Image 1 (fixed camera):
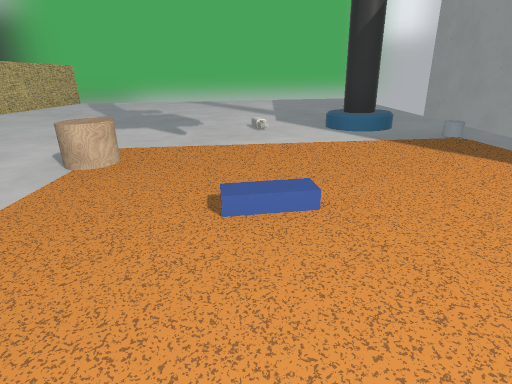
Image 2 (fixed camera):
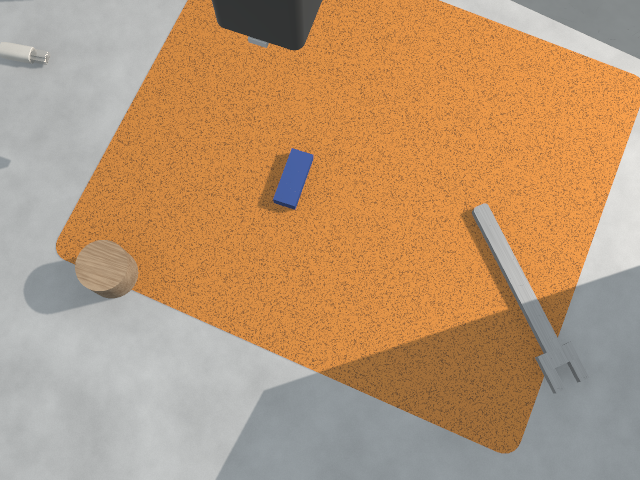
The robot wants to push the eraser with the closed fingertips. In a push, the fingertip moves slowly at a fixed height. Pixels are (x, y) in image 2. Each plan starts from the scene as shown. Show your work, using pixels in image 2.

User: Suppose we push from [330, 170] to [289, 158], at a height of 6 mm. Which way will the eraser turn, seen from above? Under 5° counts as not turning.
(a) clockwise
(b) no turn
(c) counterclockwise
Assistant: Center of mass: [293, 178]
Looking along the push, its line passes 18 mm right of the center of mass.
Pushing on the right turns it counterclockwise.
Answer: c

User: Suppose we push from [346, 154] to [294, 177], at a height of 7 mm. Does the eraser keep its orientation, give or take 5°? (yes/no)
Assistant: Center of mass: [293, 178]
The line of the push goes through the center of mass.
The fingertip meets that side 43° from head-on, so it slides along it, and the force ends up right of the center of mass.
That turns it counterclockwise.
Answer: no
